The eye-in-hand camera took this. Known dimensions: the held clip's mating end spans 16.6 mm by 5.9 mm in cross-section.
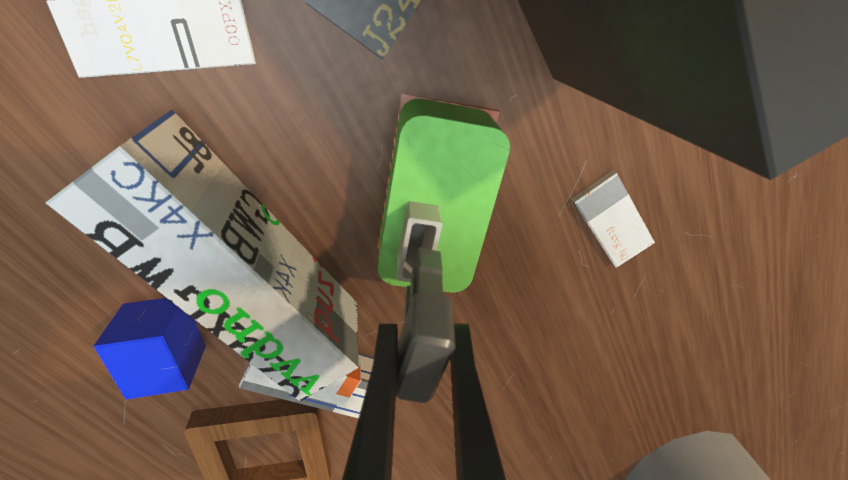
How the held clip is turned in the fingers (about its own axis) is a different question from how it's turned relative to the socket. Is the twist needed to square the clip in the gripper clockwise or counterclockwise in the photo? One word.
counterclockwise

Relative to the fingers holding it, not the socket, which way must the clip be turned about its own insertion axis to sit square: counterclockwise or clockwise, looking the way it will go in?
Counterclockwise

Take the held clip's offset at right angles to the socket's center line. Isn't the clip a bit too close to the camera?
No

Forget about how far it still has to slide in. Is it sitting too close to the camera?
No

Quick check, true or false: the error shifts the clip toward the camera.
False

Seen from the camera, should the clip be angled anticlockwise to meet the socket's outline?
Yes

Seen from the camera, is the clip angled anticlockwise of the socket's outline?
No

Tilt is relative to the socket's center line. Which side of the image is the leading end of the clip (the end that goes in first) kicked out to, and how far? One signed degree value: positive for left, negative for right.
-4°

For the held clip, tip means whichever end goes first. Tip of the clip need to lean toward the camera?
No

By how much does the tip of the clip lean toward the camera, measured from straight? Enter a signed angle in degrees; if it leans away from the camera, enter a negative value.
6°

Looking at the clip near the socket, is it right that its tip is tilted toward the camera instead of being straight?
Yes
